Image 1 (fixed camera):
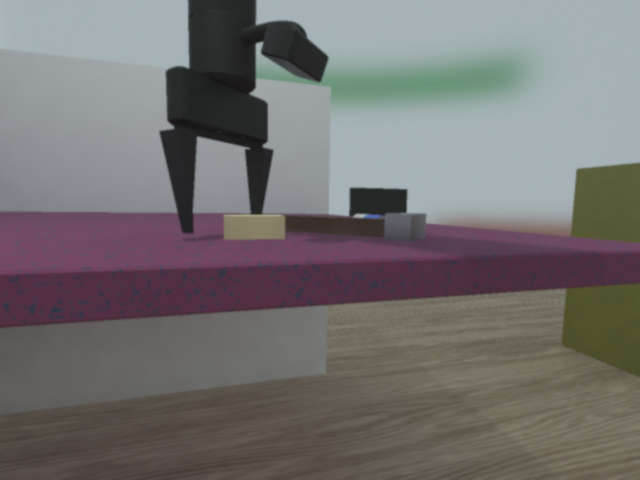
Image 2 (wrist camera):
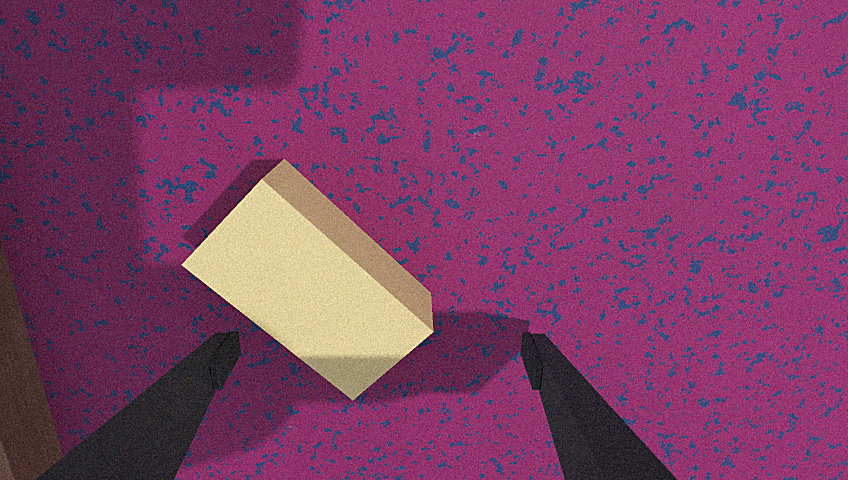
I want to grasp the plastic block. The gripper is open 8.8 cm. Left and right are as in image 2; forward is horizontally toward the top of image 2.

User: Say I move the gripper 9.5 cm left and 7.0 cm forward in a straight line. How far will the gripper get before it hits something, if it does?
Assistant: About 4.8 cm
